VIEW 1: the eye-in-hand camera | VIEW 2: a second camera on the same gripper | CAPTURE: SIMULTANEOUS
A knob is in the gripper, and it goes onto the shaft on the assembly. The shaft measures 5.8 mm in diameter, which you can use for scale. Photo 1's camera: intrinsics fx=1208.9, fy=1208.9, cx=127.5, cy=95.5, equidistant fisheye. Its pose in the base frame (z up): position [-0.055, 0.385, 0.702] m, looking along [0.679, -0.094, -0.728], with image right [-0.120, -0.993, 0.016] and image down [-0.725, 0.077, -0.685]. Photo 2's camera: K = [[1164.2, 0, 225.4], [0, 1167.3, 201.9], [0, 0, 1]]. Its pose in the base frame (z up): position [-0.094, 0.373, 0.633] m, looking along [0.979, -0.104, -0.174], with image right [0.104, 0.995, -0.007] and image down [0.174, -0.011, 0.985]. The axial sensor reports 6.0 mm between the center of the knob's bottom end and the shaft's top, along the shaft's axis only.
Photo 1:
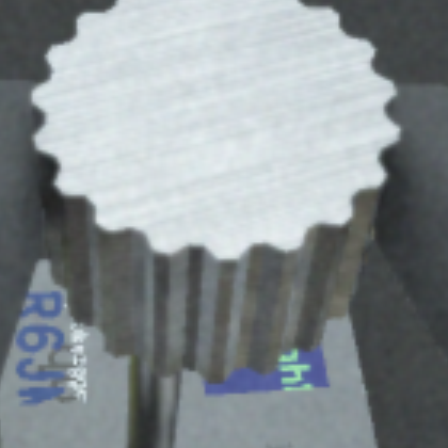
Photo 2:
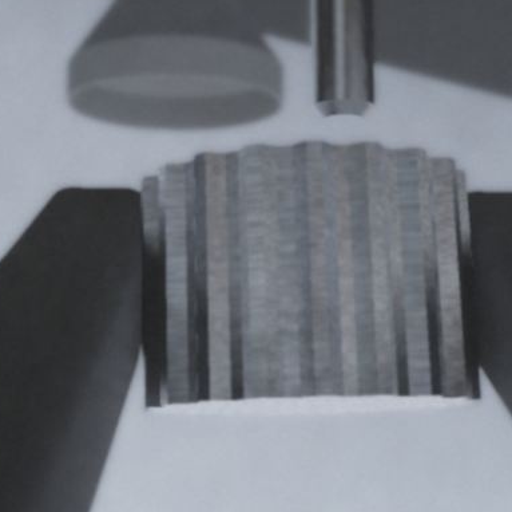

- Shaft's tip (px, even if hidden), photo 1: (162, 278)
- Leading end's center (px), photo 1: (206, 241)
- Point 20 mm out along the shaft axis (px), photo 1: (171, 140)
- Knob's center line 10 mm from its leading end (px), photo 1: (211, 176)
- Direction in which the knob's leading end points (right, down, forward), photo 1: [0.01, 0.65, 0.76]
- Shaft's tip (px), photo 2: (343, 119)
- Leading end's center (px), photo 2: (301, 184)
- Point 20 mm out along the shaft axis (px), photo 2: (345, 342)
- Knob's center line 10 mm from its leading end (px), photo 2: (305, 295)
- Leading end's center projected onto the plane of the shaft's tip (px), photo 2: (301, 118)
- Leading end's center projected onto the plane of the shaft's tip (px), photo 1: (202, 279)

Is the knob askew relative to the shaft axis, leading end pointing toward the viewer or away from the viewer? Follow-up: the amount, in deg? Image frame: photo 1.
3 degrees away

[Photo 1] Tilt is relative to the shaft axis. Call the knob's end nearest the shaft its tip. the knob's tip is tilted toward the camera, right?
no

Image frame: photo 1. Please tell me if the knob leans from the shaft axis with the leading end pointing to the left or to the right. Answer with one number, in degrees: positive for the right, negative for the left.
1

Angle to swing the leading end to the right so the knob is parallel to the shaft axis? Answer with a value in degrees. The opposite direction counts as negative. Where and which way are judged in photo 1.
-1
